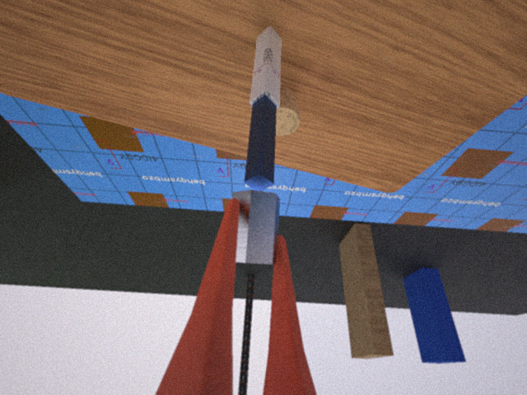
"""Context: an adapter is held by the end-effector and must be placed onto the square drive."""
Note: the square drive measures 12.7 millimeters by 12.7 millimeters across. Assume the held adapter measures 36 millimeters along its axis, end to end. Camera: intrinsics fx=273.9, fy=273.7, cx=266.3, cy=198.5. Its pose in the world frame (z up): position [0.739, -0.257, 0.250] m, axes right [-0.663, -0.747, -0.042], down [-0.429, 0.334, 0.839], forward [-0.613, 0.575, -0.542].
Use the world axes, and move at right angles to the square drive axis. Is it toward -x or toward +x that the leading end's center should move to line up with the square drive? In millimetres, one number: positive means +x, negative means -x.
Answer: -1.6

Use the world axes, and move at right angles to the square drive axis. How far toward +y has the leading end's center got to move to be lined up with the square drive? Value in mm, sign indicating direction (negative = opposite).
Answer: 0.8

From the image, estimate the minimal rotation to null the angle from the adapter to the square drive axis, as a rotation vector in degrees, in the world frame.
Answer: [15, 15, 0]

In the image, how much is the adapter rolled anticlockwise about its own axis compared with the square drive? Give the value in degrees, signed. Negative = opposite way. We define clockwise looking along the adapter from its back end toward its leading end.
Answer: -2

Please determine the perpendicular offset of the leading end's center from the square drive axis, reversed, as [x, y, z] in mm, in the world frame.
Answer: [-1.6, 0.8, 0.0]

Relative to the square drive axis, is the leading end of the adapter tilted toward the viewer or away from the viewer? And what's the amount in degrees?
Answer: 21 deg toward

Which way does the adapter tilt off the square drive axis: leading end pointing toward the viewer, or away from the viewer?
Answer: toward

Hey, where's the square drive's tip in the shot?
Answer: (259, 183)

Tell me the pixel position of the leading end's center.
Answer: (257, 195)

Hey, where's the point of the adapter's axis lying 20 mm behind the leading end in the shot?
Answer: (254, 232)

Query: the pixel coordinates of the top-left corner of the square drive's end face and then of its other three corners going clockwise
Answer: (243, 182), (259, 173), (274, 184), (258, 192)

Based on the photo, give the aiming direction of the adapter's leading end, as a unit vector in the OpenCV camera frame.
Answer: [0.07, -0.98, 0.20]

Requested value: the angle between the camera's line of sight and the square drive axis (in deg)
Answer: 54

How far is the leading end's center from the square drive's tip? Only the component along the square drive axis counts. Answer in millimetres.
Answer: 9.5 mm

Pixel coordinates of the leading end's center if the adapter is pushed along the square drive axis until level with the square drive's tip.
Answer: (258, 181)

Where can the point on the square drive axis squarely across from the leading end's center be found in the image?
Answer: (258, 197)
